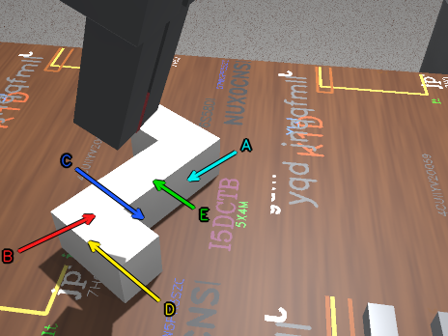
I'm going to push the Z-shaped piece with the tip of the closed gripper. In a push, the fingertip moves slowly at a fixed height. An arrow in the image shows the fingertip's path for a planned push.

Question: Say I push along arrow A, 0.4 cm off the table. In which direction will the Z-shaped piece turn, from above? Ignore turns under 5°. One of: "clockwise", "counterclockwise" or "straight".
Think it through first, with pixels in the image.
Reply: The push goes from [235, 152] to [189, 179].
In the image, it goes mostly left.
The center of mass is at [144, 190]. Projected to the push's height, it's at [145, 202].
The push's line passes through the center of mass.
Pushing left, through the center of mass, slides it with almost no turn.
Answer: straight
